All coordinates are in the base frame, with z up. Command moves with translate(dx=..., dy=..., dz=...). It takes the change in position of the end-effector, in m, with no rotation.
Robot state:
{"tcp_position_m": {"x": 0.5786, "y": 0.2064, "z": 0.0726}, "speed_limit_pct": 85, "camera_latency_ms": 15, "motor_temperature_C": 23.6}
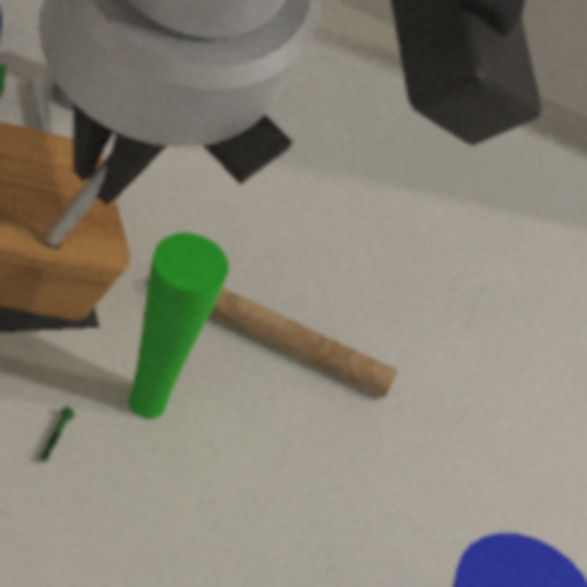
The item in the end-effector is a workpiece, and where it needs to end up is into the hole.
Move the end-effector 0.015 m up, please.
translate(dx=0.0000, dy=0.0000, dz=0.0150)
